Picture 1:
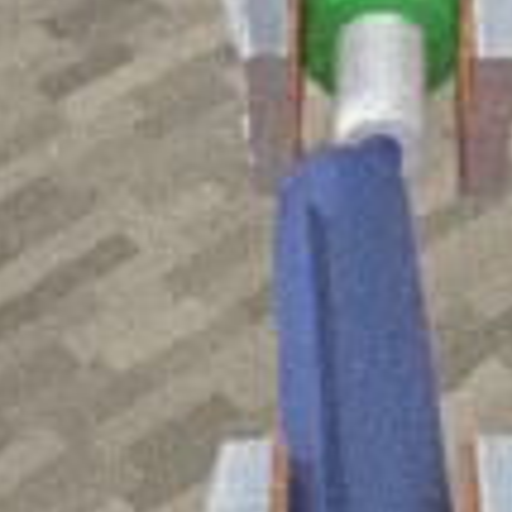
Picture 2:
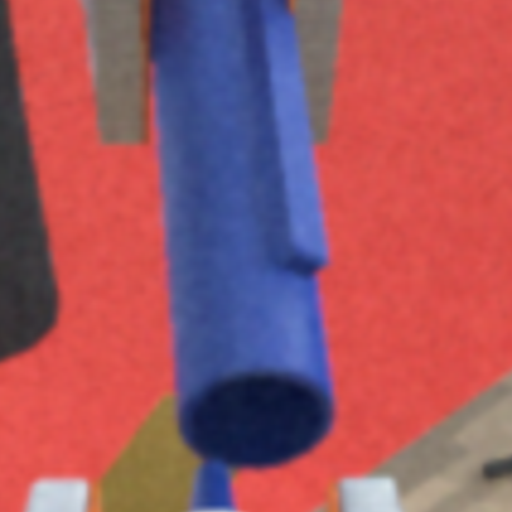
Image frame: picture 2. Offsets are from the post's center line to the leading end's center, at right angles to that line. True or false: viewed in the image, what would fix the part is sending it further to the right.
False
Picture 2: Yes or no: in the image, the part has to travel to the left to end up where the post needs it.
Yes
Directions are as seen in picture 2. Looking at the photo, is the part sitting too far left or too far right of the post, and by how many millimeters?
Too far right, 3.6 mm
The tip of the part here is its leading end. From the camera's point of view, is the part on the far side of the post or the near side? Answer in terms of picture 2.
The near side
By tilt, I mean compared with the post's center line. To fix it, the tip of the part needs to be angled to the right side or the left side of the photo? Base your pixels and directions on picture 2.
It needs to be angled to the left side.
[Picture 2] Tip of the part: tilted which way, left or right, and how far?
3° to the right
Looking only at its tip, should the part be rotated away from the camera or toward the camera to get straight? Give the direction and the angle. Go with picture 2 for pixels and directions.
Toward the camera, 12°
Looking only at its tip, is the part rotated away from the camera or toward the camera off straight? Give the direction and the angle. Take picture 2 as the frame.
Away from the camera, 12°
